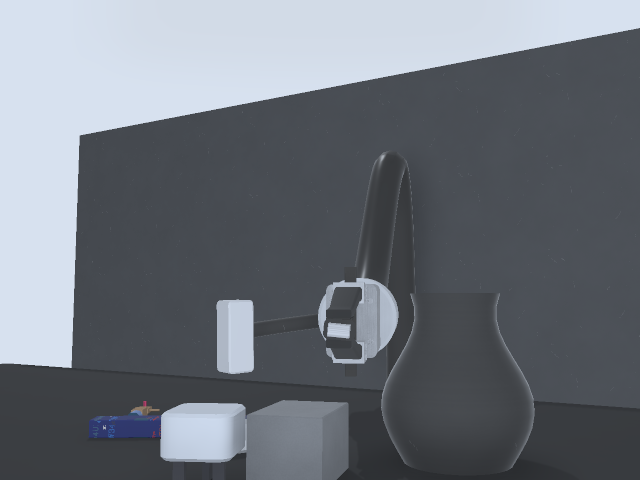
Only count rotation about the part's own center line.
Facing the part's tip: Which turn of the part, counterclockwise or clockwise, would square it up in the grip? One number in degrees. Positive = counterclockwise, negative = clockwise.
+6

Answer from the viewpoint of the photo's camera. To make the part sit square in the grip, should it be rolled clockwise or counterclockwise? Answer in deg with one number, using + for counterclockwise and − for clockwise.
+6

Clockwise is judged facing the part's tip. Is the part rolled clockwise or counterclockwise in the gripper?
Clockwise
